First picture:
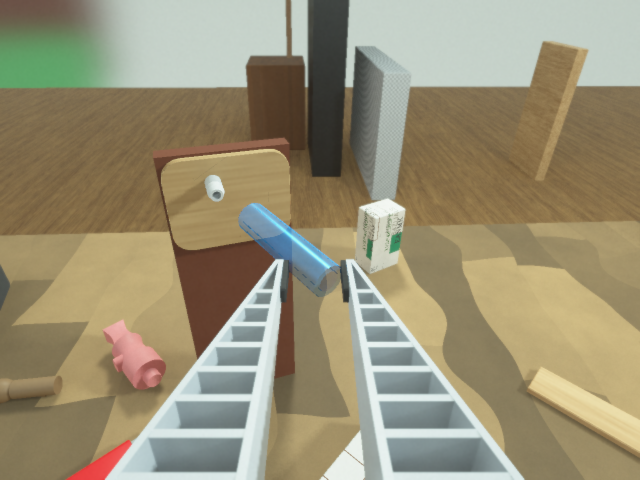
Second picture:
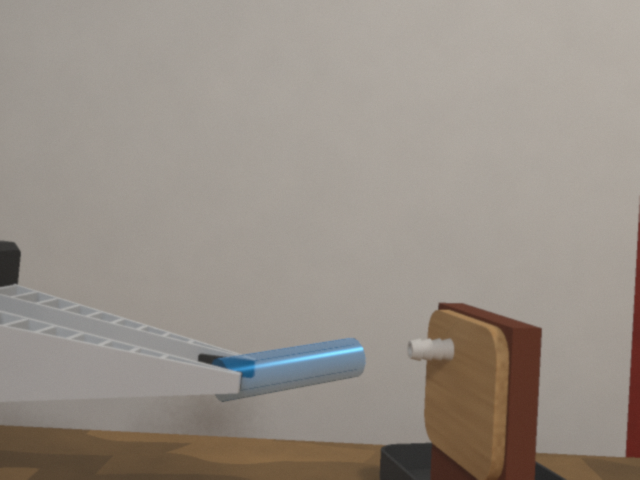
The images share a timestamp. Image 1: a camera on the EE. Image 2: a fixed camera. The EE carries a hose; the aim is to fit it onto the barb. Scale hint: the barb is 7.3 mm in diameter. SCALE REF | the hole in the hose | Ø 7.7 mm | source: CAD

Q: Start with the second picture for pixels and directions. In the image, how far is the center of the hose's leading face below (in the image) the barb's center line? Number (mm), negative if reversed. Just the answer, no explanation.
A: +2

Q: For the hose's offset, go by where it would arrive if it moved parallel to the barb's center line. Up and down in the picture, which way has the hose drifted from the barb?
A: Down

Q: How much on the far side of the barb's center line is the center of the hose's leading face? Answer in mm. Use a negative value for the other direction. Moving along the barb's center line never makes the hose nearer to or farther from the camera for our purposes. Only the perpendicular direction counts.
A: -10

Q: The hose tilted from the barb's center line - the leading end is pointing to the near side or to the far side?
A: far side

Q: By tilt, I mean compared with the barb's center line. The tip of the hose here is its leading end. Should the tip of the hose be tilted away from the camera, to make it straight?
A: No

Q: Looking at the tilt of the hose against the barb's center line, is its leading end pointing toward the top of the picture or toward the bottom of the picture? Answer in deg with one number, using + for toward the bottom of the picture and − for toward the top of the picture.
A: -7.8
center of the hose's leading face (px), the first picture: (251, 216)
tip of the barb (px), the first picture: (216, 195)
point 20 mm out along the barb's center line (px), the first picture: (223, 217)
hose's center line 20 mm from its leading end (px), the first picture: (281, 241)
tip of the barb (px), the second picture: (409, 349)
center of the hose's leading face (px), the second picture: (354, 357)
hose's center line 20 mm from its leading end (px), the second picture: (299, 366)
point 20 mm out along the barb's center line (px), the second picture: (350, 349)
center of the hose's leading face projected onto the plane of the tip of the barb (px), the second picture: (420, 357)
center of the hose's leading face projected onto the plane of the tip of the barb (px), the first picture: (241, 193)
